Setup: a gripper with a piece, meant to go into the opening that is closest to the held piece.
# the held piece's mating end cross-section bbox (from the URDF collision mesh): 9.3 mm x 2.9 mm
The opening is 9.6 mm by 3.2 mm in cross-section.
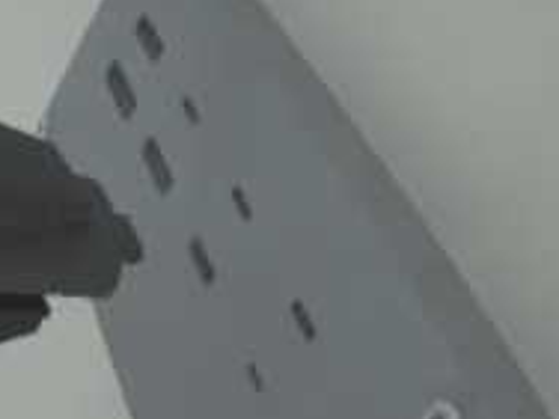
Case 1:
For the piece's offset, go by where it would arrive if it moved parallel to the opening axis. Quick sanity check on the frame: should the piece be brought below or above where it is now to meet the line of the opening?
Below
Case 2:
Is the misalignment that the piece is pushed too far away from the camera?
Yes
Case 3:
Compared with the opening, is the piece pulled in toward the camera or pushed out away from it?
Pushed out
